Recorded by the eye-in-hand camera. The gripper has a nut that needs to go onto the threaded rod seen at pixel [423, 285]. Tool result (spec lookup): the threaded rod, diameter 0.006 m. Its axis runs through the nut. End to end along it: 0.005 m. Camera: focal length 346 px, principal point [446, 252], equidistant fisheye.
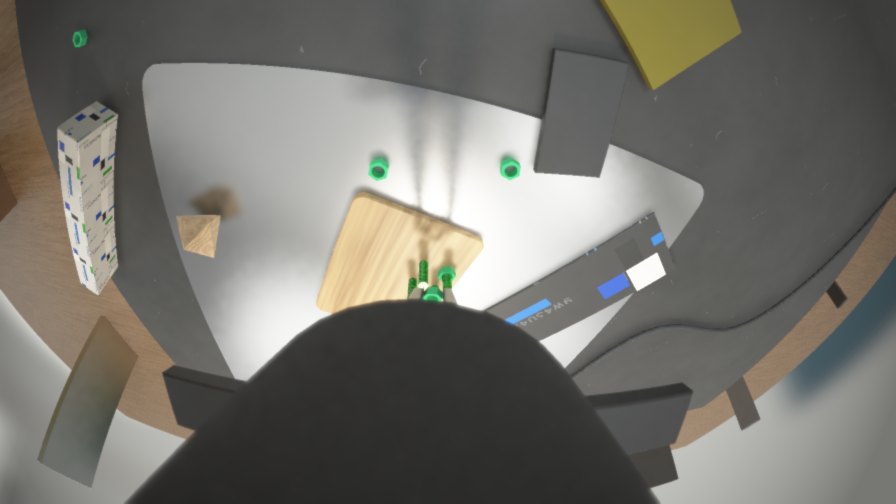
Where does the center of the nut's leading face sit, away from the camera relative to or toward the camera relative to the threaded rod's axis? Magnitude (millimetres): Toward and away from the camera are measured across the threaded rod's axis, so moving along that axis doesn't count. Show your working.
Leading end at [433, 291], threaded rod at [423, 285]
Gap along the axis ≈ 5.2 mm
Pushed straight on, it lands at [433, 284]
Its miss has a component of 1.2 px toward the camera
Scale that way ≈ 1.18 px/mm
Offset = 1.2 / 1.18 = 1.0 mm
=> 1.0 mm toward
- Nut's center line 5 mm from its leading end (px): [432, 299]
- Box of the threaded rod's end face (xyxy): [418, 282, 428, 289]
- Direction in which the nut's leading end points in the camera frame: [0.10, -0.74, 0.66]
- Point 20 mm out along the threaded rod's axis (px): [422, 313]
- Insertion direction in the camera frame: [-0.02, -0.67, 0.74]
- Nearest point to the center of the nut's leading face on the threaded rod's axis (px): [422, 292]
